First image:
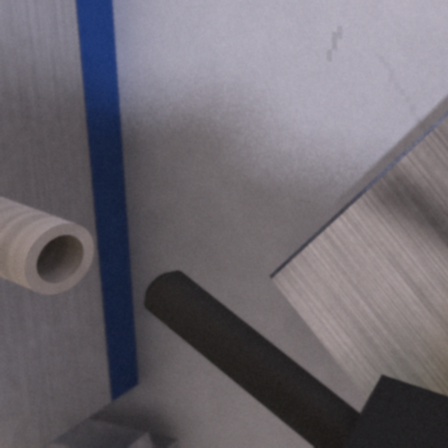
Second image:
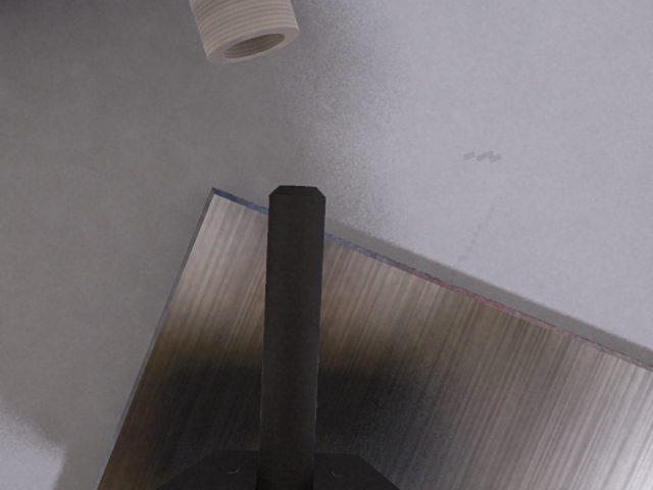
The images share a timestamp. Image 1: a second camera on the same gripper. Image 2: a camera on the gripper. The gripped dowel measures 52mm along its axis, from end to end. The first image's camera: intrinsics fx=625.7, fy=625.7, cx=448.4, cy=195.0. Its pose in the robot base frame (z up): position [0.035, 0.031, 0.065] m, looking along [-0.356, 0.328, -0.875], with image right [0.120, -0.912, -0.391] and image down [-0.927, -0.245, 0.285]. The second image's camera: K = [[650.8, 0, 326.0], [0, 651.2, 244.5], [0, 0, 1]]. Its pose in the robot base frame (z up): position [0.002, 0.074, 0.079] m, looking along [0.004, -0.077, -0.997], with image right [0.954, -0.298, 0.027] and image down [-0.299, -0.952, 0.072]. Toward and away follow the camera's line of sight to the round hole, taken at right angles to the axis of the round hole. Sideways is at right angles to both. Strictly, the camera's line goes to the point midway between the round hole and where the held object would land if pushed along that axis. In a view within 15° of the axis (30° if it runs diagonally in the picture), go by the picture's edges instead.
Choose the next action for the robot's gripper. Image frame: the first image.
Swing the gripped dowel's tail end 16° toward the top of the picture and 13° to the near side, pivoting on its tip. Move the gripped dowel 1.0 mm toward the bottom of the picture and 1.2 mm to the near side. Then slide it straight in.
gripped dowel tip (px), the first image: (158, 285)
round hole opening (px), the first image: (60, 258)
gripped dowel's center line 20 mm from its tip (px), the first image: (314, 411)
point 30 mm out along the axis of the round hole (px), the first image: (306, 355)
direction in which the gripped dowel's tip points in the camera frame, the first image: [-0.81, -0.55, 0.20]
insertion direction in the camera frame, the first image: [-0.91, -0.24, 0.33]
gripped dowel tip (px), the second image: (298, 186)
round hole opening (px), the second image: (253, 46)
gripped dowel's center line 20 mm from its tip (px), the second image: (287, 424)
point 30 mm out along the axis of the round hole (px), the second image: (365, 401)
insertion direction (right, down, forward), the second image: [-0.30, -0.95, -0.08]
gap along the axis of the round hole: 11.5 mm
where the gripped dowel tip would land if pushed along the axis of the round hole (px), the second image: (255, 50)
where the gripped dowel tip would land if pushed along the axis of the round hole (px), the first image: (75, 253)
